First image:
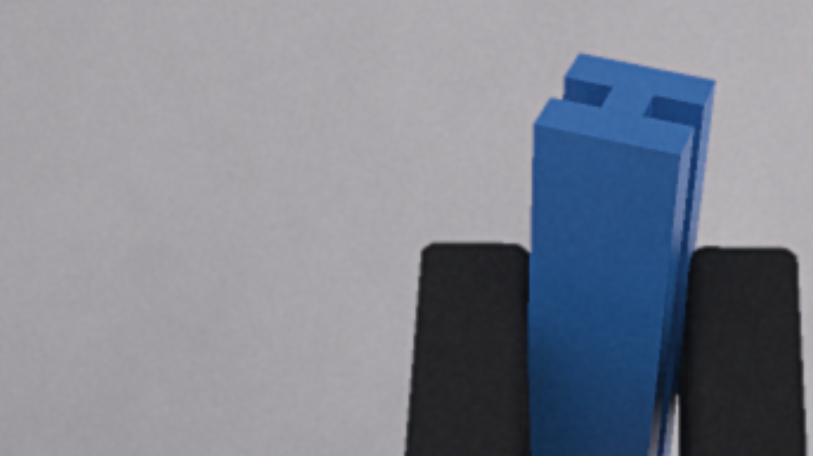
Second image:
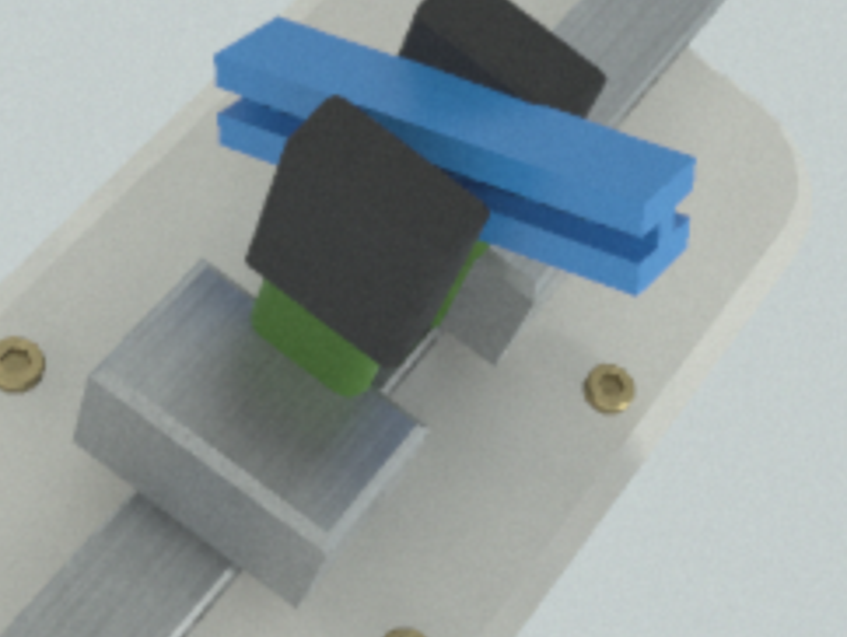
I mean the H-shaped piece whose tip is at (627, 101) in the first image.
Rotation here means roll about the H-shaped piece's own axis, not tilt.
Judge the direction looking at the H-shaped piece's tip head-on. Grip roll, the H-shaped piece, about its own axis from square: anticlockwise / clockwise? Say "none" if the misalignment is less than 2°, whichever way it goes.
clockwise
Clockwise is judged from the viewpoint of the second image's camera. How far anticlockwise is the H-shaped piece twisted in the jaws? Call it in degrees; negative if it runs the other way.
-16
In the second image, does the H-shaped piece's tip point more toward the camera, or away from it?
toward
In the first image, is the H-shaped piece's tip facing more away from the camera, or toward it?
toward
